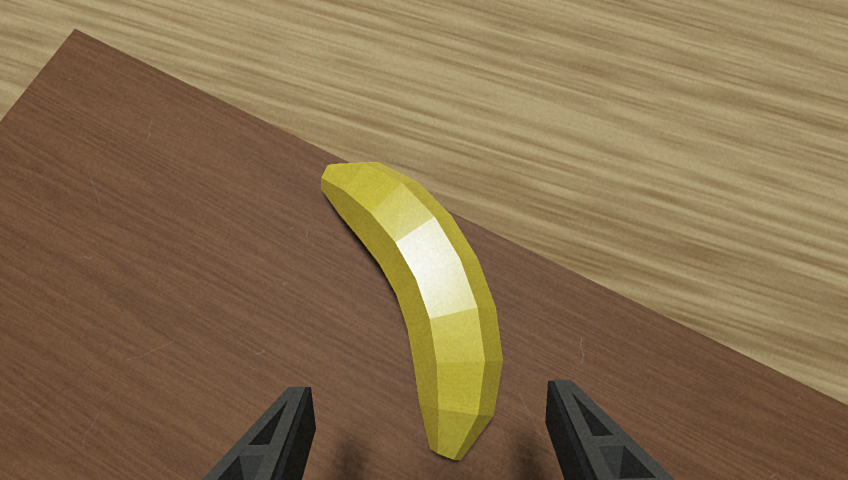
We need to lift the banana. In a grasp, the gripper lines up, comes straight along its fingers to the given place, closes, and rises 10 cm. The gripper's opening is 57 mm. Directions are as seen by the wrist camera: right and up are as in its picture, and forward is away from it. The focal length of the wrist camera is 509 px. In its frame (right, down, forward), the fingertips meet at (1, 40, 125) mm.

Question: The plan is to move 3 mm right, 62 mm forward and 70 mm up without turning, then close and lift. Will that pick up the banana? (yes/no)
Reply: no

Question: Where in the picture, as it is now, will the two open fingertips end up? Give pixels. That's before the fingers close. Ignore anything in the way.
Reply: (359, 161) and (514, 157)

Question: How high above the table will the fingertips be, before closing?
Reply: 37 mm

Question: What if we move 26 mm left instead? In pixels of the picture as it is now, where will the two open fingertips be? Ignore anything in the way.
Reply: (209, 407) and (441, 401)

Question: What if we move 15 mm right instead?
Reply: (373, 407) and (606, 401)

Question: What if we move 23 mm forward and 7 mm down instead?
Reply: (330, 405) and (527, 400)

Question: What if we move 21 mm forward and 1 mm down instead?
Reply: (329, 387) and (528, 382)

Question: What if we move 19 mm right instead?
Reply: (389, 407) and (622, 401)

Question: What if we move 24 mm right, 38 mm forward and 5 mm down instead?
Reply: (414, 382) and (592, 378)

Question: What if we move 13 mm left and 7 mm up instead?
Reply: (261, 377) and (493, 371)
